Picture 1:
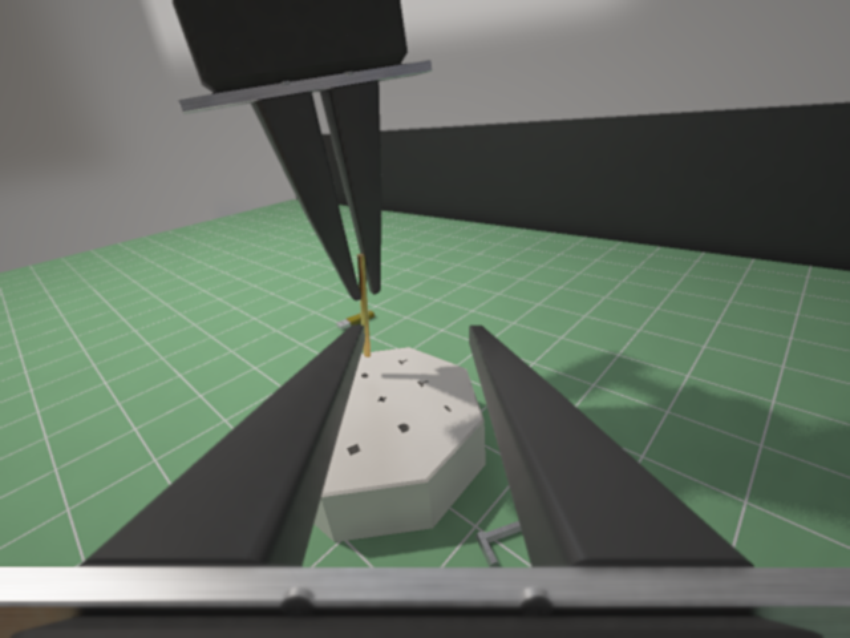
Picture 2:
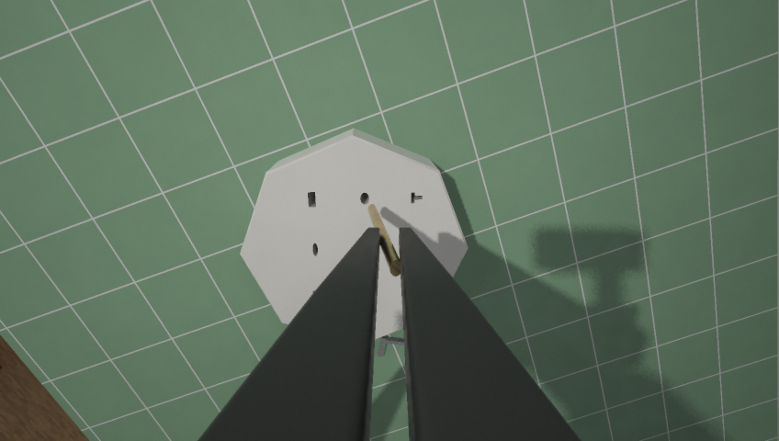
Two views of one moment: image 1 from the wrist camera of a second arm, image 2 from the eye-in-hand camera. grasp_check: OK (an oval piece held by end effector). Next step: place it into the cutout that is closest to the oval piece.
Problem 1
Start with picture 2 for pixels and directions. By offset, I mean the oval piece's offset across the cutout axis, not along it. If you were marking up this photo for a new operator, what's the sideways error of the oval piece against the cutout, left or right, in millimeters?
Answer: Right, 4 mm
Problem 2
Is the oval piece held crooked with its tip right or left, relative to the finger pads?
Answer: Left
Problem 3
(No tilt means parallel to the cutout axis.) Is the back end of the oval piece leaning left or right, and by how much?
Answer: Right, 6°
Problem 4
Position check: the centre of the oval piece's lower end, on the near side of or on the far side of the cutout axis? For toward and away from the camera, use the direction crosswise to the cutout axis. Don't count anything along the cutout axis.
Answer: Far side
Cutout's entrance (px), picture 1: (365, 375)
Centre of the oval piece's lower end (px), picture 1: (367, 355)
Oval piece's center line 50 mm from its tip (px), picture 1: (363, 291)
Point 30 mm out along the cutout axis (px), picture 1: (358, 341)
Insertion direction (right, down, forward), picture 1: [0.10, 0.88, 0.46]
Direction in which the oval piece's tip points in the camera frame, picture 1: [0.01, 0.91, 0.42]
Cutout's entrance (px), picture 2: (364, 198)
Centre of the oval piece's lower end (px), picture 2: (372, 210)
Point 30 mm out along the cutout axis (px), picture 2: (365, 214)
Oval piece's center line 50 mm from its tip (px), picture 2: (385, 243)
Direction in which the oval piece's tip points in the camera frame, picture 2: [-0.17, -0.33, 0.93]
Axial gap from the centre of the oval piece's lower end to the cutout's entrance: 18 mm
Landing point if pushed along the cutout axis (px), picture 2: (371, 201)
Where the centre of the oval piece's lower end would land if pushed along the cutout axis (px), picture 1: (370, 374)
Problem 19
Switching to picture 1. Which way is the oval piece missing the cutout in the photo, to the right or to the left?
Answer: It's missing it to the right.
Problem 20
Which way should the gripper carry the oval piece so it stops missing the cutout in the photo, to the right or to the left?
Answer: It should carry it to the left.
